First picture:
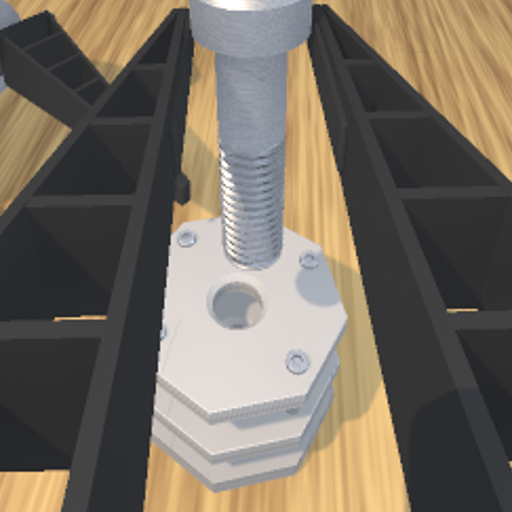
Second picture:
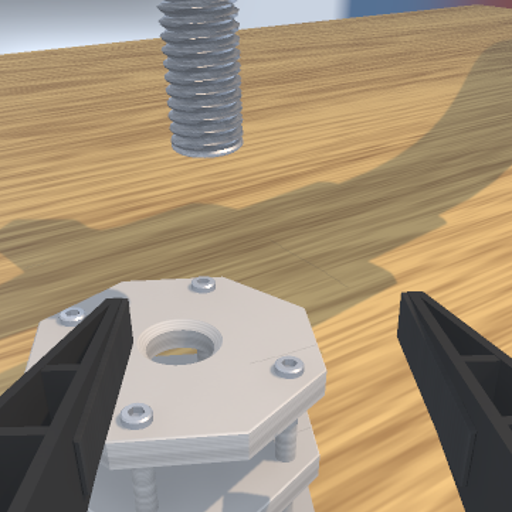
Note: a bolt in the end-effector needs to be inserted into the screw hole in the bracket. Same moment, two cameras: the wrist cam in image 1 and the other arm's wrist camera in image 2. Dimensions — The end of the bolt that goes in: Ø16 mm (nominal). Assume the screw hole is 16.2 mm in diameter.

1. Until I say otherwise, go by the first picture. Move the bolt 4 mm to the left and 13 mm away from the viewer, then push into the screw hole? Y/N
No. Swing the bolt's tail end 3° toward the viewer, pivoting on its tip. Then make that move, and push it straight in.
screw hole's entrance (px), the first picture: (237, 300)
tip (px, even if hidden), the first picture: (252, 247)
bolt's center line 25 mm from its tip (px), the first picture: (252, 175)
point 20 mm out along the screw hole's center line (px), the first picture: (237, 260)
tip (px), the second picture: (207, 145)
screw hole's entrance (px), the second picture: (179, 340)
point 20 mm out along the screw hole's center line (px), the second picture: (174, 264)
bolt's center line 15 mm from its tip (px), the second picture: (202, 72)
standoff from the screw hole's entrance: 43 mm
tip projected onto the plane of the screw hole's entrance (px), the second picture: (212, 316)
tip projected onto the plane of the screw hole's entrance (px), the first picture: (250, 339)
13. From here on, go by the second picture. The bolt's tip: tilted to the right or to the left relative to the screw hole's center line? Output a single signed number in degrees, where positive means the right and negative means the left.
2
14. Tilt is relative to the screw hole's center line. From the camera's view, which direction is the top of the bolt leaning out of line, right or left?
Left
